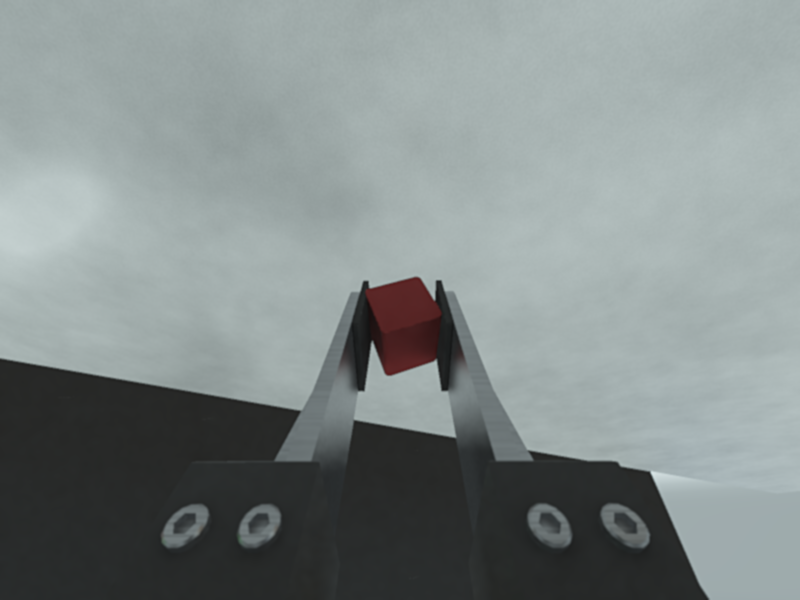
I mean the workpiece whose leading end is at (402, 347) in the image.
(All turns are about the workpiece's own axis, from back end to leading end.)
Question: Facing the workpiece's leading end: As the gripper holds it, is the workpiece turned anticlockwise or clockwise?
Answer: Clockwise
